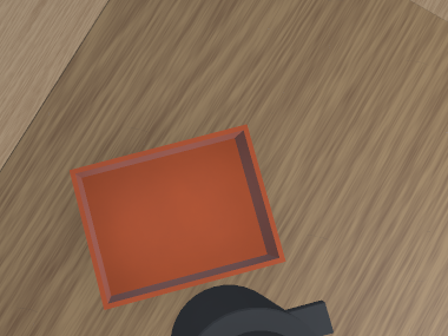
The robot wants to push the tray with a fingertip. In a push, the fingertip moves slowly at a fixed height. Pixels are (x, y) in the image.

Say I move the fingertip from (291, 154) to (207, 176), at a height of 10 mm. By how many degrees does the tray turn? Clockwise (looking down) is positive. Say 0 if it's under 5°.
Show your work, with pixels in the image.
In the image, it goes mostly left.
The center of mass is at (174, 215).
The push's line passes above the center of mass.
Pushing left, above the center of mass, turns it counterclockwise.
Answer: -9
